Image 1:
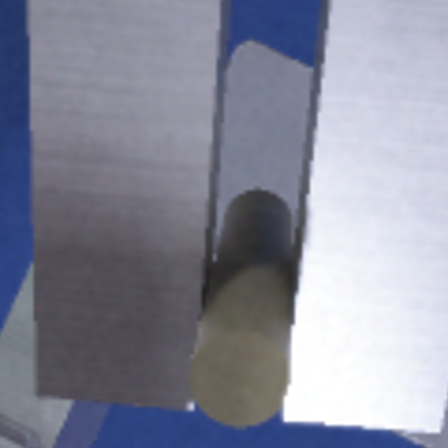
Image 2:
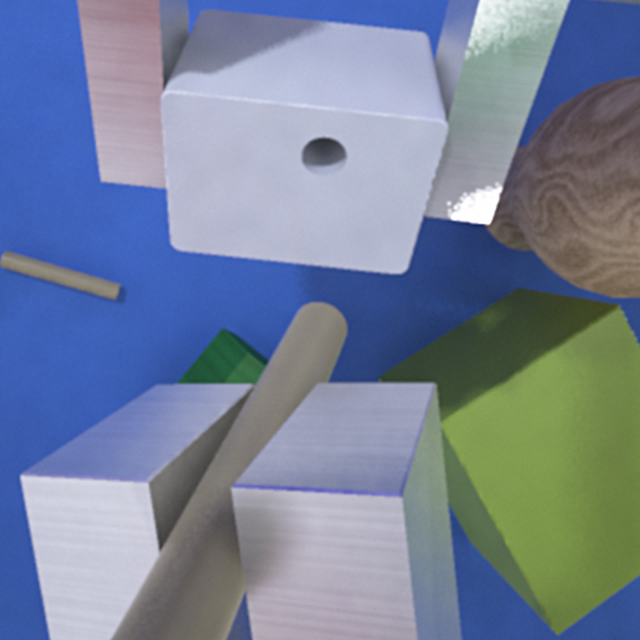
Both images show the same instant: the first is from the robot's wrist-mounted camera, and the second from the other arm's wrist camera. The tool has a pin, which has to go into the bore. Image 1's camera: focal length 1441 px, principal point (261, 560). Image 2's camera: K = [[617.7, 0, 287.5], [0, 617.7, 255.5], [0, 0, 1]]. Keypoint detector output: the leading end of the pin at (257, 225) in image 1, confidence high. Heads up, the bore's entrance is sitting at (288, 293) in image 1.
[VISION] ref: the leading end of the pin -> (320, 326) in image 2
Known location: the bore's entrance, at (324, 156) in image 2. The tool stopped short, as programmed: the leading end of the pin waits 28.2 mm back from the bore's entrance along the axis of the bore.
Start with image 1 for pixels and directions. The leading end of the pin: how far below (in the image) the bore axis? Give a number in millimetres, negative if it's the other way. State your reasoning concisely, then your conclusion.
Tip at (257, 225), bore at (288, 293)
Gap along the axis ≈ 28.2 mm
Pushed straight in, it lands at (289, 272)
Its miss has a component of 20.9 px toward the top of the picture
Scale that way ≈ 10.26 px/mm
Offset = 20.9 / 10.26 = 2.0 mm
Answer: -2.0
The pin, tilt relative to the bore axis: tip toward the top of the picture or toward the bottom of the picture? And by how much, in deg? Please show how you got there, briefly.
Tip at (257, 225)
30 mm back along its center line: (244, 336)
If it were straight, that would be at (200, 140)
The difference has a component of 190.6 px toward the bottom of the picture
At about 17.06 px/mm, that's 190.6 / 17.06 = 11.2 mm
Its rear end leans asin(11.2 / 30) = 22° that way, so its tip points toward the top of the picture
Answer: Up, 22°
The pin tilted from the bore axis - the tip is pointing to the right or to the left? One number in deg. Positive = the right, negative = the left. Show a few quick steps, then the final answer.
Tip at (257, 225)
30 mm back along its center line: (244, 336)
If it were straight, that would be at (200, 140)
The difference has a component of 38.8 px to the right
At about 16.7 px/mm, that's 38.8 / 16.7 = 2.3 mm
Its rear end leans asin(2.3 / 30) = 4° that way, so its tip points to the left
Answer: -4
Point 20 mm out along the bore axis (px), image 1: (266, 265)
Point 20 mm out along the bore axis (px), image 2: (318, 258)
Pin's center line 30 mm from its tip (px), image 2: (205, 566)
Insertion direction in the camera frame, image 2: [0.07, -0.68, 0.73]
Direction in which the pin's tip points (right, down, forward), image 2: [0.28, -0.39, 0.88]
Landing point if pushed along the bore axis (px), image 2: (328, 169)
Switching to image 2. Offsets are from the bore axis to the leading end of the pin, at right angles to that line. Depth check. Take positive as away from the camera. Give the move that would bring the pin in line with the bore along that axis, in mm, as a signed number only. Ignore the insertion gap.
-1.9
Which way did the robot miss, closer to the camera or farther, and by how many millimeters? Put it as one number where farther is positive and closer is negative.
+1.9 mm
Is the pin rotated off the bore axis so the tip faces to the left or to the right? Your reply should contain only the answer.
Right
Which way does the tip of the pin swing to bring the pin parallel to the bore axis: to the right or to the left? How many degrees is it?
Left, 12°
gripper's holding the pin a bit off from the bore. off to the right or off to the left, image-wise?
to the right
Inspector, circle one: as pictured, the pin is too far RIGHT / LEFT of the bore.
Right
